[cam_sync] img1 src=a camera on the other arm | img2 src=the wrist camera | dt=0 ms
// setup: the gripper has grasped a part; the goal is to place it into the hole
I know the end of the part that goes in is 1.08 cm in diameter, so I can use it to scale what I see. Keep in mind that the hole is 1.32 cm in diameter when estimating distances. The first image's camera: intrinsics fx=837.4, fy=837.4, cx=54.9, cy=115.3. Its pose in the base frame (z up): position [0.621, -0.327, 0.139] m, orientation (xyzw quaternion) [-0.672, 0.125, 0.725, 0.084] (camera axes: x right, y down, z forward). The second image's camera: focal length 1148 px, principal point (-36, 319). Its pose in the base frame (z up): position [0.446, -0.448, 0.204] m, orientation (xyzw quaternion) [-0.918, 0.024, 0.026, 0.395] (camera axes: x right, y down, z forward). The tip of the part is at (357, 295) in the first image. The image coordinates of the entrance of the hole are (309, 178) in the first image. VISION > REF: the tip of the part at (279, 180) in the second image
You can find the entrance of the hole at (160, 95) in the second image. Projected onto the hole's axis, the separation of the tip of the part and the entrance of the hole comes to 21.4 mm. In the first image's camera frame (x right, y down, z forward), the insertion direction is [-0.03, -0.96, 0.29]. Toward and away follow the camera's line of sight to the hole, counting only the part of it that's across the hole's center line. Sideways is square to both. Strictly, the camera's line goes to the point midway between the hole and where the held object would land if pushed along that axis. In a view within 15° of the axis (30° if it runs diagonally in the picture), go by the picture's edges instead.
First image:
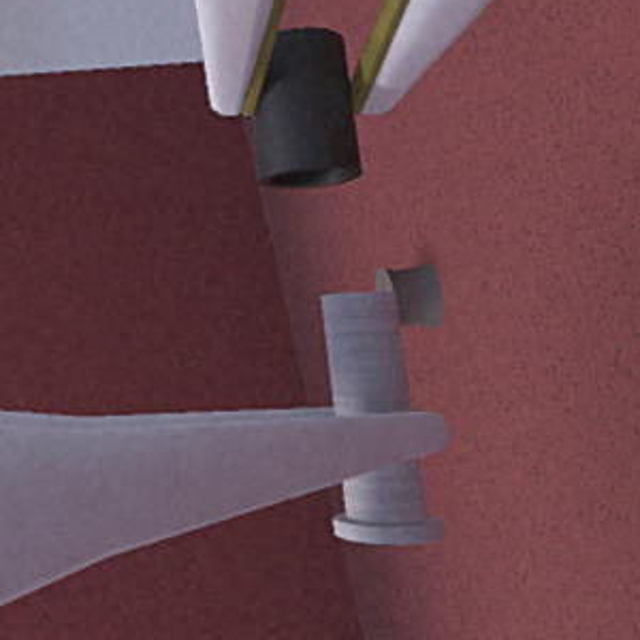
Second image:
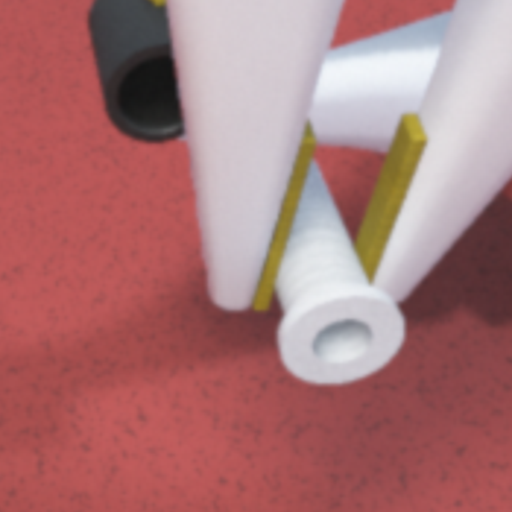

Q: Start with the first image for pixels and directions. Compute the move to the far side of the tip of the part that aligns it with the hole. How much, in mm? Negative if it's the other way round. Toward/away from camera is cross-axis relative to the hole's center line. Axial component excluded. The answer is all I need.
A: 12.8

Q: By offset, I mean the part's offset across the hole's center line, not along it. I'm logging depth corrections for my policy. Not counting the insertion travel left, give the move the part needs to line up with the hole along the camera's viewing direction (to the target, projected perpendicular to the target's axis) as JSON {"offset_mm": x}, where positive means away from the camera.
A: {"offset_mm": 12.8}
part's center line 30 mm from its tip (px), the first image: (385, 509)
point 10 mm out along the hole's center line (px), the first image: (316, 235)
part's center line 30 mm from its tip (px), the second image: (335, 323)
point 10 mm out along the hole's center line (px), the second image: (171, 131)
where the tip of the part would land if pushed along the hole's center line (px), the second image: (248, 100)
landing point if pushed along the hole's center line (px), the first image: (340, 159)

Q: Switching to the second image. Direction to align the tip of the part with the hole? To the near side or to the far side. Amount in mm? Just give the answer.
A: near side, 6.5 mm

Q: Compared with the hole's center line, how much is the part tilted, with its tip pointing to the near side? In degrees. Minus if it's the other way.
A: 0.0

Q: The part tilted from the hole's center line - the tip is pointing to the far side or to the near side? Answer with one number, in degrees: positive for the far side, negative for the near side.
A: 0.0
